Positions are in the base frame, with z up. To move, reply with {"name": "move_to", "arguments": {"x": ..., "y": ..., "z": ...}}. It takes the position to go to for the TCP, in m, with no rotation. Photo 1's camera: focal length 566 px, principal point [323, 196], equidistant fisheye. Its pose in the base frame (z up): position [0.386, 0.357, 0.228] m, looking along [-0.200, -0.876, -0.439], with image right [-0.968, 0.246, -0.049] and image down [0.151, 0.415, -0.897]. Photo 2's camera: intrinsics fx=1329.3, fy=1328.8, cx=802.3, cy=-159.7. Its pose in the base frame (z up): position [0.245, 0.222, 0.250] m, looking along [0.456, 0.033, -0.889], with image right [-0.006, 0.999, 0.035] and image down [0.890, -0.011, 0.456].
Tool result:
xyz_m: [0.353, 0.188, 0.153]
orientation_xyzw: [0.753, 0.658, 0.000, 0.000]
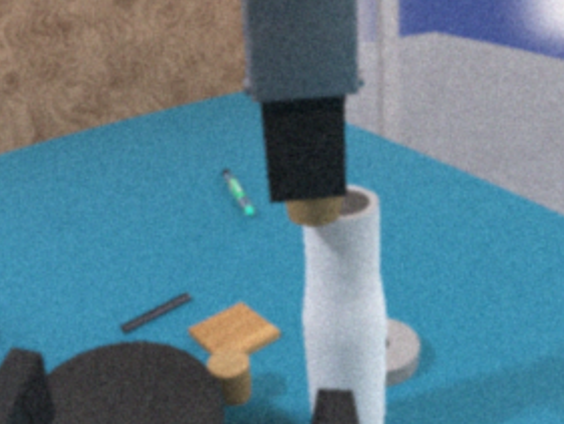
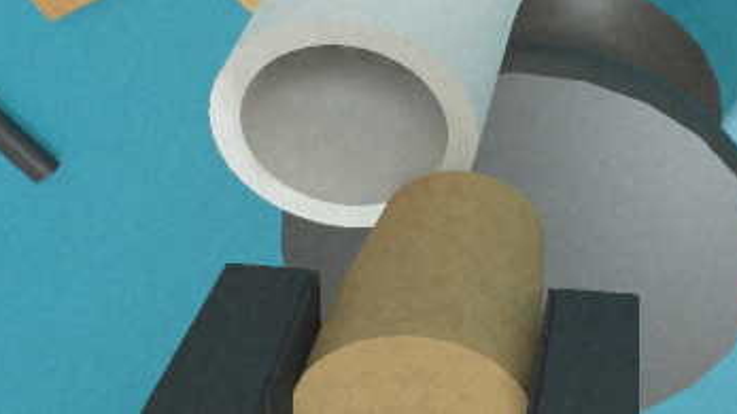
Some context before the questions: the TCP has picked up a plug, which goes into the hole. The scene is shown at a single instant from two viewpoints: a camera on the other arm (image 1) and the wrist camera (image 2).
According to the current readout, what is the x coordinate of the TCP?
0.353
